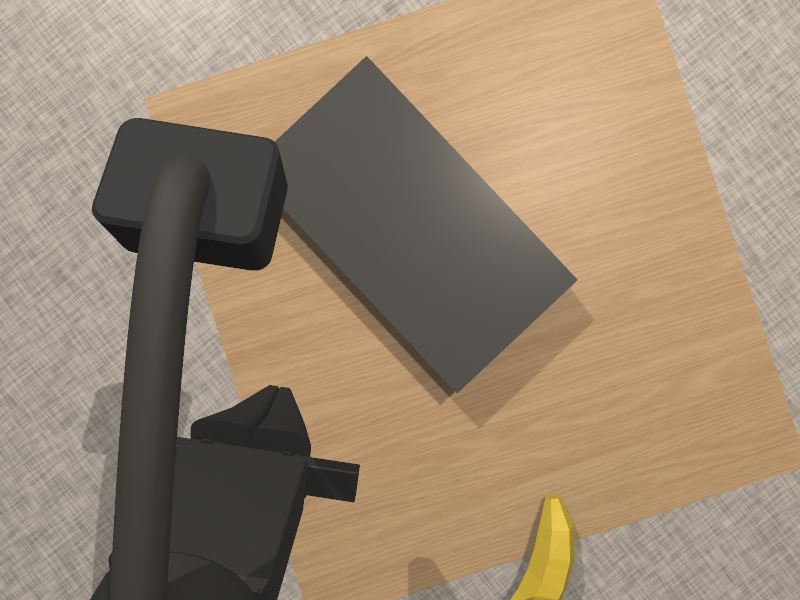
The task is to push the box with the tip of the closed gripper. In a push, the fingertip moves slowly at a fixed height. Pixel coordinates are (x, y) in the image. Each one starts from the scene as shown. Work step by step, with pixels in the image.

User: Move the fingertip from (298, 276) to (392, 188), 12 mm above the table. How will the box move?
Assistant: Center of mass: (411, 227)
Looking along the push, its line passes 29 mm left of the center of mass.
Pushing on the left turns it clockwise.
Answer: It slides, and turns clockwise by about 25° (seen from above).

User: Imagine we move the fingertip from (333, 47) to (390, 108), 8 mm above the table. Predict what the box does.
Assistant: Center of mass: (411, 227)
Looking along the push, its line passes 47 mm left of the center of mass.
Pushing on the left turns it clockwise.
Answer: It slides, and turns clockwise by about 10° (seen from above).

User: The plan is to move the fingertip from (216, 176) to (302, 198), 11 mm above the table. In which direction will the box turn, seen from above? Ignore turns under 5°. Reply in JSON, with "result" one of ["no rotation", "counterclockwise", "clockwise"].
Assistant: Center of mass: (411, 227)
Looking along the push, its line passes 1 mm left of the center of mass.
The fingertip meets that side 57° from head-on, so it slides along it, and the force ends up left of the center of mass.
That turns it clockwise.
Answer: {"result": "clockwise"}

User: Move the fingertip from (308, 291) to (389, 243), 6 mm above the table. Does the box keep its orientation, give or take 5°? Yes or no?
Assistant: Center of mass: (411, 227)
Looking along the push, its line passes 1 mm right of the center of mass.
That leaves almost no lever to turn it.
Answer: Yes

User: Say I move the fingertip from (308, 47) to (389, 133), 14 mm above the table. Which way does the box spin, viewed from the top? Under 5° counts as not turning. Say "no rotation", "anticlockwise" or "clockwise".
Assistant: Center of mass: (411, 227)
Looking along the push, its line passes 34 mm left of the center of mass.
Pushing on the left turns it clockwise.
Answer: clockwise
